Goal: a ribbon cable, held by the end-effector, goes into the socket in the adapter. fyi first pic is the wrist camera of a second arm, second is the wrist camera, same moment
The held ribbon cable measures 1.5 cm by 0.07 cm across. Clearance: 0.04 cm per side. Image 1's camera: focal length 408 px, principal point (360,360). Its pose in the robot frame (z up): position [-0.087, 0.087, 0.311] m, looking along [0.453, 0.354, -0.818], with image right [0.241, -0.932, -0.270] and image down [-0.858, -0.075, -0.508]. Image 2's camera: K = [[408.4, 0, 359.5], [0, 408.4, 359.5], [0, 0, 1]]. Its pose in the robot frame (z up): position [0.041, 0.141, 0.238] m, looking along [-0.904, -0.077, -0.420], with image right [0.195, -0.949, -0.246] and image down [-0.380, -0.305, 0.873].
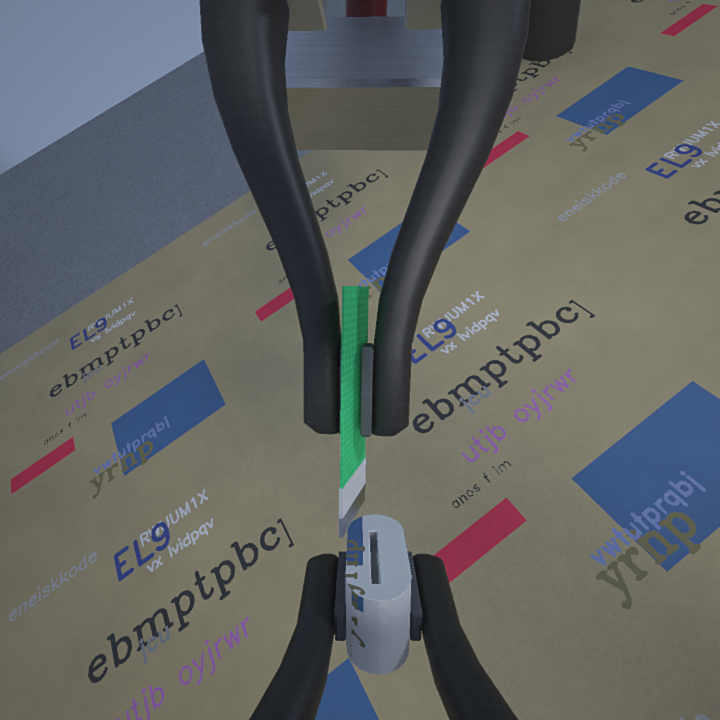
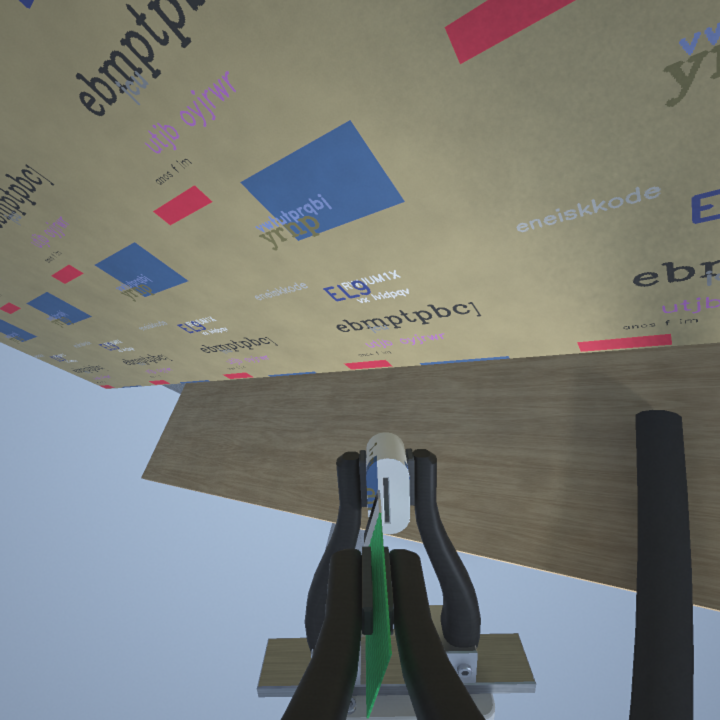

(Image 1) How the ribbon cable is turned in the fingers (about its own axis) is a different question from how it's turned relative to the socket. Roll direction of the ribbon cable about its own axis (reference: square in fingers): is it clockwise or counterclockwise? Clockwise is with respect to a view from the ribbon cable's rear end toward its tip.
Clockwise
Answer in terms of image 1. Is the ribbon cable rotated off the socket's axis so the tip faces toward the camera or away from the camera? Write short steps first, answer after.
Tip at (352,517)
30 mm back along its center line: (355,374)
If it were straight, that would be at (352,376)
The difference has a component of 1.2 px away from the camera
At about 1.27 px/mm, that's 1.2 / 1.27 = 0.9 mm
Its rear end leans asin(0.9 / 30) = 2° that way, so its tip points toward the camera
Answer: Toward
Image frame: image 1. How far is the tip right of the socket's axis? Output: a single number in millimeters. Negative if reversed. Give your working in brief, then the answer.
Tip at (352,517), socket at (374,554)
Gap along the axis ≈ 7.4 mm
Pushed straight in, it lands at (353,548)
Its miss has a component of 21.0 px left
Scale that way ≈ 4.81 px/mm
Offset = 21.0 / 4.81 = 4.4 mm
Answer: -4.4
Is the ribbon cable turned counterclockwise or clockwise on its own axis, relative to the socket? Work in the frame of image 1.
Clockwise
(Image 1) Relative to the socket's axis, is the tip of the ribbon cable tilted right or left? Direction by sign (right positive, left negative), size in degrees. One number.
-1
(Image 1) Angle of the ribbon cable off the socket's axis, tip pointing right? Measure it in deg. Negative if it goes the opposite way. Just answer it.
-1
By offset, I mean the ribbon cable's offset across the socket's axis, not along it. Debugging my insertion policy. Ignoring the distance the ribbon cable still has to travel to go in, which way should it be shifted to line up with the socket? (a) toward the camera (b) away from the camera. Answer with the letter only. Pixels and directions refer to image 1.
a
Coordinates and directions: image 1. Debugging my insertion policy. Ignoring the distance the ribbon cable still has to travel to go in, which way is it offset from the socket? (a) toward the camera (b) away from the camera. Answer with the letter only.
b
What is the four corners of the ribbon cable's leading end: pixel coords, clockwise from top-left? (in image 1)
(361,499), (364,499), (342,538), (338,537)
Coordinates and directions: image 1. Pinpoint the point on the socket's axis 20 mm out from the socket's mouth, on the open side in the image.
(374,464)
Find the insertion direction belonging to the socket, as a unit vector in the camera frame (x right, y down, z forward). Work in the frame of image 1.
[0.00, 0.98, 0.21]
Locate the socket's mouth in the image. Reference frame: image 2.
(386,500)
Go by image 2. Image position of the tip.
(371,512)
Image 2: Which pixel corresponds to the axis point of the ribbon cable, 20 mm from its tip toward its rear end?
(373,566)
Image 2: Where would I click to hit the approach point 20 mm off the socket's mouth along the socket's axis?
(389,550)
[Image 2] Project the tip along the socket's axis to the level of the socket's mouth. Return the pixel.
(371,496)
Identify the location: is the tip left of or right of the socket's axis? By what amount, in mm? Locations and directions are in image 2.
Left, 4.4 mm
